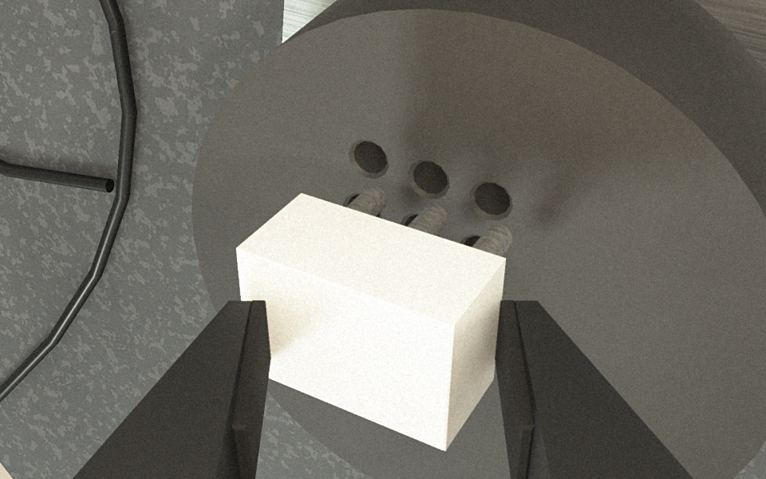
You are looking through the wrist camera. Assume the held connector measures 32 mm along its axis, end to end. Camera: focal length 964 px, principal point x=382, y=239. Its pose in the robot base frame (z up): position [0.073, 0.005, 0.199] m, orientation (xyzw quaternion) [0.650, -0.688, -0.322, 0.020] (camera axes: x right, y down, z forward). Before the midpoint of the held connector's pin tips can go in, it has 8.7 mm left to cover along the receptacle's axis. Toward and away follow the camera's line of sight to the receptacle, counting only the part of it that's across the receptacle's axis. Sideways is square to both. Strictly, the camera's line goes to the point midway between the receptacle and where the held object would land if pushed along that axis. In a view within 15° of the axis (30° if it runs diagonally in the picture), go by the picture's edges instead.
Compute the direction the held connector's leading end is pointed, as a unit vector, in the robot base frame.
[0.04, -0.12, -0.99]
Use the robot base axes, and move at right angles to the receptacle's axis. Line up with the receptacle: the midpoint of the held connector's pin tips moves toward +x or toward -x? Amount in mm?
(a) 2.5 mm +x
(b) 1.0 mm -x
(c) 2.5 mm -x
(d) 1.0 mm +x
a
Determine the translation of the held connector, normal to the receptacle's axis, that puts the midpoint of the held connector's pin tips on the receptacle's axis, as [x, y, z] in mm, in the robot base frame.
[2.5, 5.1, 0.1]
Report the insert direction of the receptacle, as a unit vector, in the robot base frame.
[0.07, -0.02, -1.00]
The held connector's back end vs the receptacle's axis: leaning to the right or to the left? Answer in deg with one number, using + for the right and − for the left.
-5.1
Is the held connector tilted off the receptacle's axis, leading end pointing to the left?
No
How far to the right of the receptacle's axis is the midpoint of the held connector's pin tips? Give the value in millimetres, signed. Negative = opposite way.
5.5
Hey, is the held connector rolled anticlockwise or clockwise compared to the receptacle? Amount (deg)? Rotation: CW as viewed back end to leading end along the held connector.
Anticlockwise, 6.7°
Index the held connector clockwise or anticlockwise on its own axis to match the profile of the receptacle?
Clockwise
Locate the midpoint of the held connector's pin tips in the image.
x=434, y=244
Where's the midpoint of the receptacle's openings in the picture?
x=424, y=206
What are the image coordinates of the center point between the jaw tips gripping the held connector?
x=382, y=328
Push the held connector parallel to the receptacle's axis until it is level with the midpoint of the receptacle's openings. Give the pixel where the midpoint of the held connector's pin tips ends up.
x=451, y=219
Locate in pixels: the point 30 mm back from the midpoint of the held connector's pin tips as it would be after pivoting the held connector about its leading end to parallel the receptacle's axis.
x=364, y=348
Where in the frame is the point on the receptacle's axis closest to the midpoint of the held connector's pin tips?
x=406, y=231
